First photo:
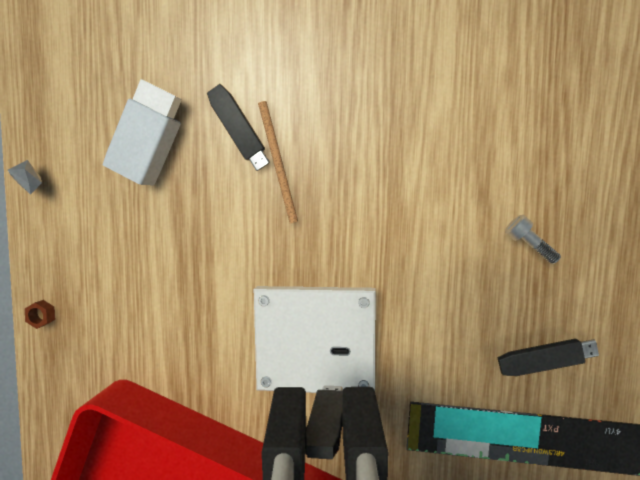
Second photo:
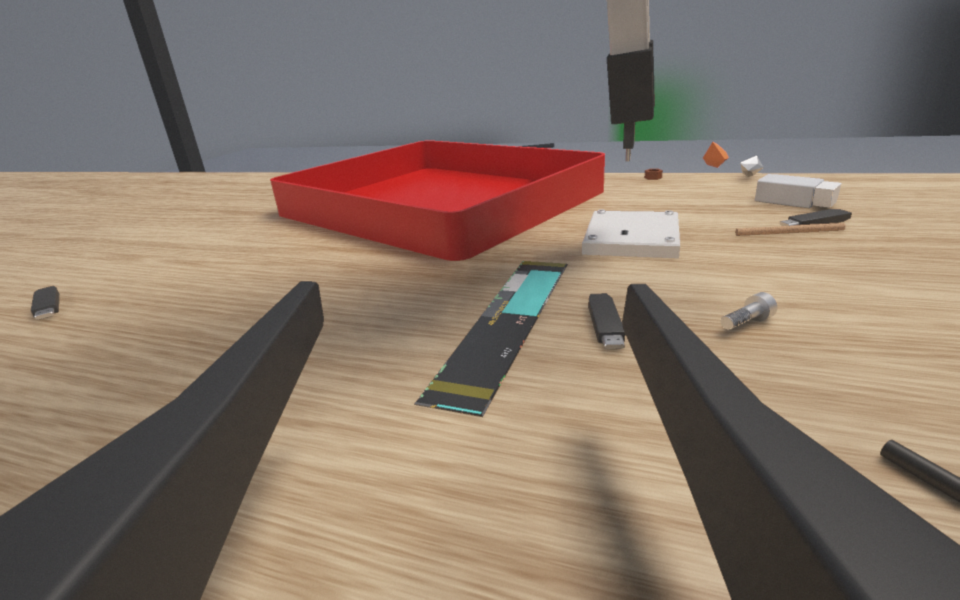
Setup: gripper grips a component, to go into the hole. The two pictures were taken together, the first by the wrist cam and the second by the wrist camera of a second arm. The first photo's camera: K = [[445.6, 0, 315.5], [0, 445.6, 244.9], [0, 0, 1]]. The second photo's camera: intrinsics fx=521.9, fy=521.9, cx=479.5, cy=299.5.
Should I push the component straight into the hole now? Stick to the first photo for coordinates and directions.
Yes. It's lined up and straight, so push it straight in.
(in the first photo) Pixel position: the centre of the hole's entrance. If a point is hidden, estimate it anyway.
[340, 351]
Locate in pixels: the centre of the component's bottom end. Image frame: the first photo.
[332, 388]
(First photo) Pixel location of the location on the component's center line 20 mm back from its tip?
[327, 412]
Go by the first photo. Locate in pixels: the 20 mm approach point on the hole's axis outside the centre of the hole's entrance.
[337, 366]
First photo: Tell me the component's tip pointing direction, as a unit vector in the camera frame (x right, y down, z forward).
[0.12, -0.12, 0.99]
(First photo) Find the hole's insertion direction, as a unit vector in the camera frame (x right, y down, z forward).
[0.12, -0.12, 0.99]
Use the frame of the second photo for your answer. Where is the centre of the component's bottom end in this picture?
[627, 160]
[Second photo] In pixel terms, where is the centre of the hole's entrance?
[624, 232]
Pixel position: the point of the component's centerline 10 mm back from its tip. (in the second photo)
[628, 141]
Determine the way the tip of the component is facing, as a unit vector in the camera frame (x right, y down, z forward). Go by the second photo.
[0.08, 0.90, 0.44]
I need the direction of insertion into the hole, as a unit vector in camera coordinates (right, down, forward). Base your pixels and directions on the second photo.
[0.08, 0.90, 0.44]
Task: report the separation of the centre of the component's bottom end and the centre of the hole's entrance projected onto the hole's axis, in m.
0.042
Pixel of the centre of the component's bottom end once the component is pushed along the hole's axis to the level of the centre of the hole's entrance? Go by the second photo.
[624, 232]
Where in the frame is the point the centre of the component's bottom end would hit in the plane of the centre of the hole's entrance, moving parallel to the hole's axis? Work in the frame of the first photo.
[340, 351]
